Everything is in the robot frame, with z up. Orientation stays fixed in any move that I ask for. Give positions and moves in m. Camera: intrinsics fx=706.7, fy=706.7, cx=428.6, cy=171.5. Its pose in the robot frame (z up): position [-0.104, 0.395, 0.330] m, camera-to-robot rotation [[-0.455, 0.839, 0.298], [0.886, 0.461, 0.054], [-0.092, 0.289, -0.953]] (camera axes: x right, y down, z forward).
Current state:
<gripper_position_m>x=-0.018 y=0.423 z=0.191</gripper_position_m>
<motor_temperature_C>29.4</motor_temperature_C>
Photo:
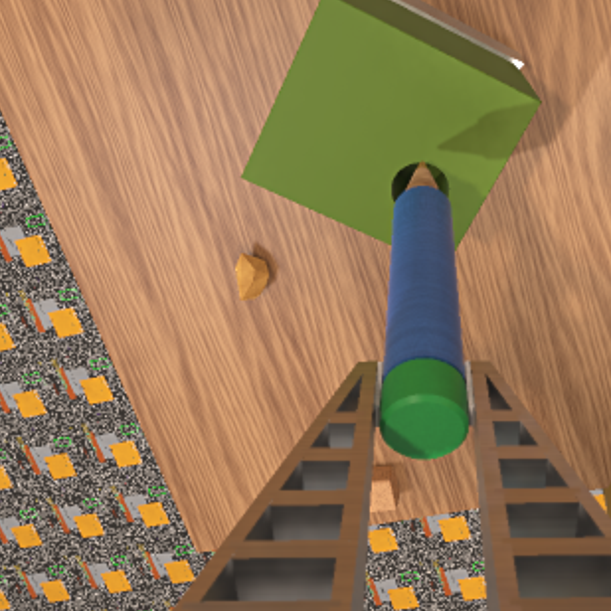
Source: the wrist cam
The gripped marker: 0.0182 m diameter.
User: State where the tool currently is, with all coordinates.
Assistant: x=-0.018 y=0.423 z=0.191
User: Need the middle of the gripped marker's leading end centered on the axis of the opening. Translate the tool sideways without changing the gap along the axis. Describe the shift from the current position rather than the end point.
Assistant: x=0.013 y=0.006 z=-0.001
